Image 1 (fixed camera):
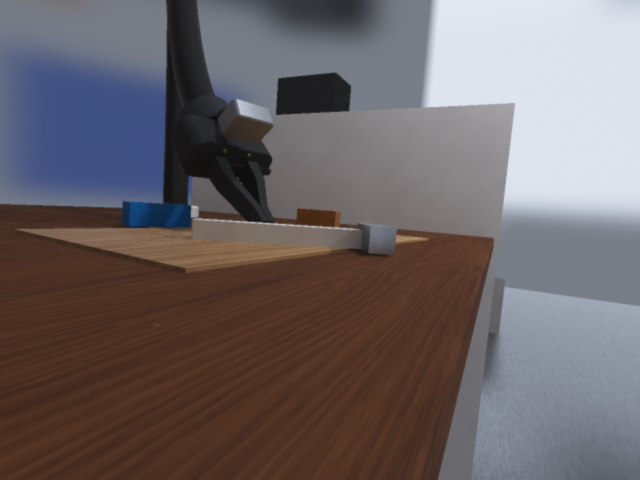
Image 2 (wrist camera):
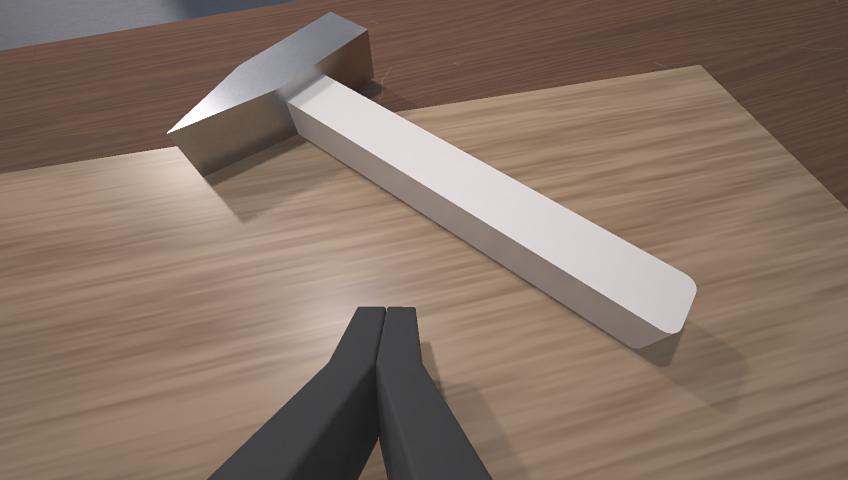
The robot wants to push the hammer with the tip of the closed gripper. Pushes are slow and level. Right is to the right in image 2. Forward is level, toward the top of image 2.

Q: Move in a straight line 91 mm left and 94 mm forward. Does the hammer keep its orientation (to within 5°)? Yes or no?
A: No

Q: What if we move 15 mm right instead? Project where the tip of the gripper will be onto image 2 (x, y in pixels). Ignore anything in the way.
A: [440, 341]

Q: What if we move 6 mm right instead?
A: [408, 341]
